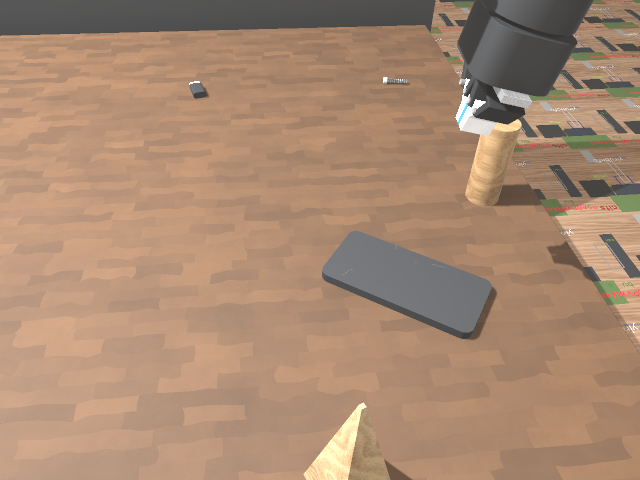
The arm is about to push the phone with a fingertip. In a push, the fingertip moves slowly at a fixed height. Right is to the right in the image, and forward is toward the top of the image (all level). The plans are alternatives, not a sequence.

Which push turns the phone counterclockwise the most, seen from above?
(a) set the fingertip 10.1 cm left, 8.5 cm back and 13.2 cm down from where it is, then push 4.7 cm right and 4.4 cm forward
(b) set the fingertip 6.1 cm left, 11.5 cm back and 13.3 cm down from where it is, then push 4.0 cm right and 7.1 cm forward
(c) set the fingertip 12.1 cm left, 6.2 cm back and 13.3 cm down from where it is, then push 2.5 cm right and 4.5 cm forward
(b)

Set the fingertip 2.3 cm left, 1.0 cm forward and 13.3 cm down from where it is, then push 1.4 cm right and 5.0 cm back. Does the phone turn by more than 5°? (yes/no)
yes

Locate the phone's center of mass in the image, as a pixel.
(405, 280)

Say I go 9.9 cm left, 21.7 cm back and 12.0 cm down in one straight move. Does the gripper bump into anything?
Yes

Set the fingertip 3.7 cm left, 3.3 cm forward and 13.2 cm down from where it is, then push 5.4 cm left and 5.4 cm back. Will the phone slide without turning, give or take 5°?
No

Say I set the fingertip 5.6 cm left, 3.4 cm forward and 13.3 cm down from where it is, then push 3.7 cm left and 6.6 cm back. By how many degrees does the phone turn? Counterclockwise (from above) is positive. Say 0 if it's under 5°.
39

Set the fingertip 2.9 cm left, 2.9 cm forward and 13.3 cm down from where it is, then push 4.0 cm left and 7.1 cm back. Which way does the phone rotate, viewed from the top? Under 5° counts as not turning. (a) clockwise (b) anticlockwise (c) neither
b
